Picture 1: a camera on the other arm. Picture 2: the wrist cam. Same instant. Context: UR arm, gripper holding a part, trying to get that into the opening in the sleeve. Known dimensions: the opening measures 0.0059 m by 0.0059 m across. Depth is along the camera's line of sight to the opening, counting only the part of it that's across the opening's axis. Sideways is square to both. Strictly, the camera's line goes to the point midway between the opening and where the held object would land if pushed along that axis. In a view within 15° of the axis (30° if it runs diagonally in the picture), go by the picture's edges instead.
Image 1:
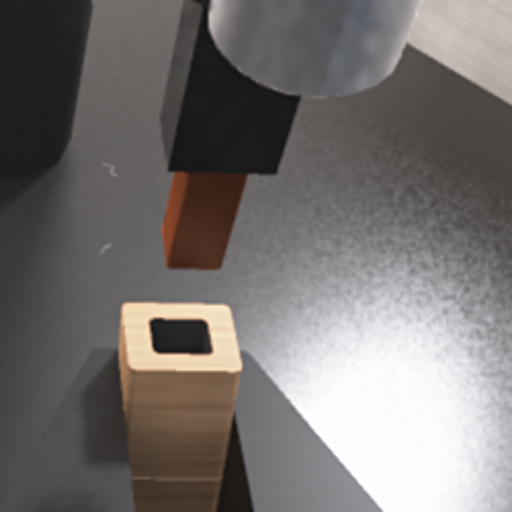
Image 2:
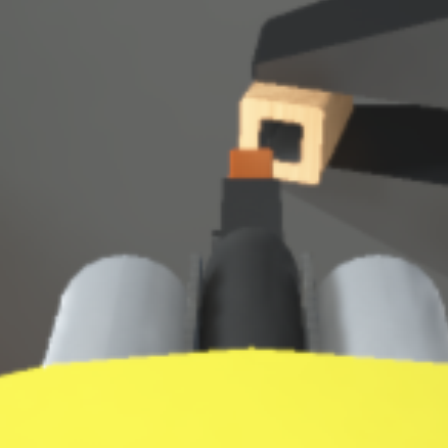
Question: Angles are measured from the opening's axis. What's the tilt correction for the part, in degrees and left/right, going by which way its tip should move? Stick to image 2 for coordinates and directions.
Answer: 12° right

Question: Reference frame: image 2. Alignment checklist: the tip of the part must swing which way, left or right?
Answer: right

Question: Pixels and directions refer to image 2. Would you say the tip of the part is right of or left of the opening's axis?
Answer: Left

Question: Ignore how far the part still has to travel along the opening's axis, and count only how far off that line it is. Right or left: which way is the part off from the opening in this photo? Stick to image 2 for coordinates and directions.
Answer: It's off to the left.

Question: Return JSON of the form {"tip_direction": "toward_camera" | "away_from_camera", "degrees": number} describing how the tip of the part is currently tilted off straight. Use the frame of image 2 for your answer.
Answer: {"tip_direction": "away_from_camera", "degrees": 8}
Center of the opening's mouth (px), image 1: (180, 336)
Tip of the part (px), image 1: (190, 249)
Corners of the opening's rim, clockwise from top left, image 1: (147, 317), (207, 318), (214, 355), (152, 354)
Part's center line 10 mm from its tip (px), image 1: (211, 170)
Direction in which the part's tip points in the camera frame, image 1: [-0.08, 0.53, 0.84]
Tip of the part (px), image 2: (251, 168)
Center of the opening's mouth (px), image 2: (280, 141)
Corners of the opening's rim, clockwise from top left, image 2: (259, 116), (303, 123), (301, 165), (257, 158)
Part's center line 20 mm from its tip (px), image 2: (251, 246)
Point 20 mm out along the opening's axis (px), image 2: (239, 212)
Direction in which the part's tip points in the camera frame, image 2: [0.00, -0.26, 0.96]
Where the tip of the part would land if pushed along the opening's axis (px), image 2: (269, 138)
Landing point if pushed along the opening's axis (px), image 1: (180, 327)

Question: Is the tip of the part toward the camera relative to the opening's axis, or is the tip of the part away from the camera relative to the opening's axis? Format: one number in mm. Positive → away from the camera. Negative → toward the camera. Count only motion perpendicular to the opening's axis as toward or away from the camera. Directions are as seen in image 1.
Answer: 1.5
